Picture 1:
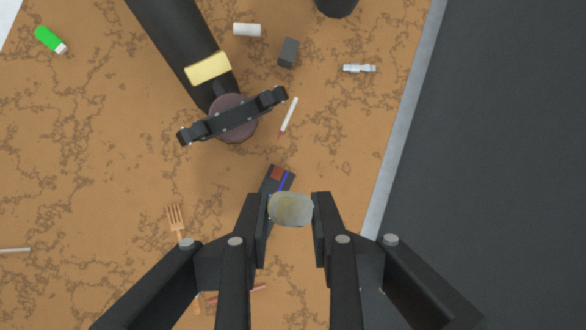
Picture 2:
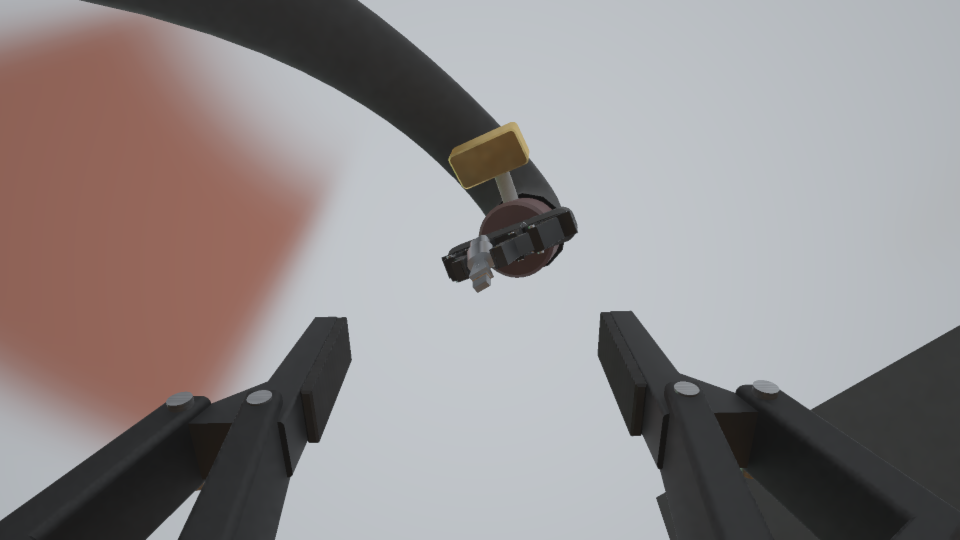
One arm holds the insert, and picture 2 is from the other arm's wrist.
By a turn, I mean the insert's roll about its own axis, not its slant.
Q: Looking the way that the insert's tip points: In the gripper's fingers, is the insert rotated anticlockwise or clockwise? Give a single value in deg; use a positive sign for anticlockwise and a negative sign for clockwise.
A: -8
